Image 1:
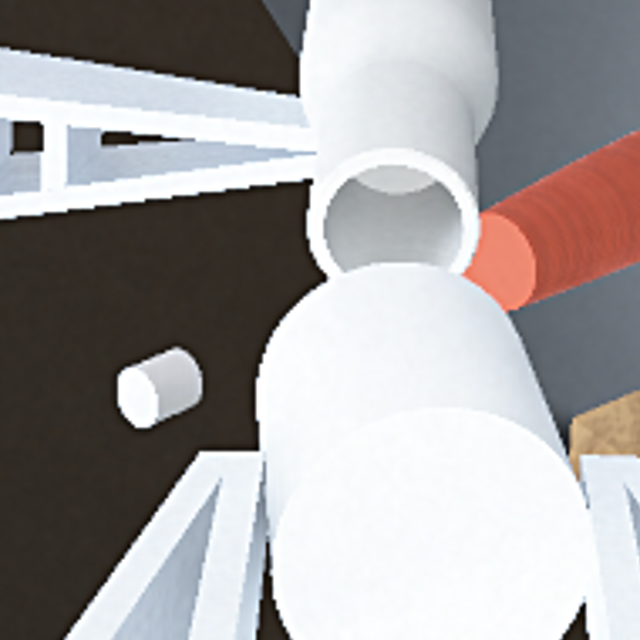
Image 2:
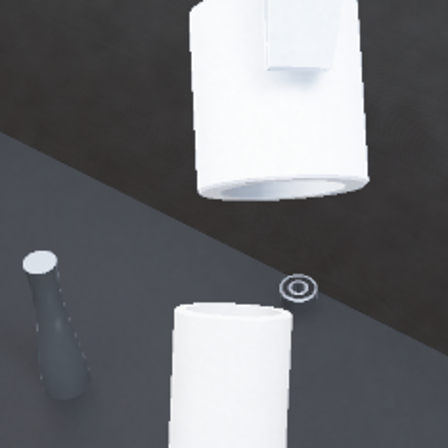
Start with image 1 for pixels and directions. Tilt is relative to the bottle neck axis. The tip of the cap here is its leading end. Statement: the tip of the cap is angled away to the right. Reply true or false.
false

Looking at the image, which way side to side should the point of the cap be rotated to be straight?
Right

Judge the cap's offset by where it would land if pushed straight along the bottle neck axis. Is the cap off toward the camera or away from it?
away

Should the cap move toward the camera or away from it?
toward

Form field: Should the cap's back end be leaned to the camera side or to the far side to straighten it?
The back end should be leaned 5° to the far side.
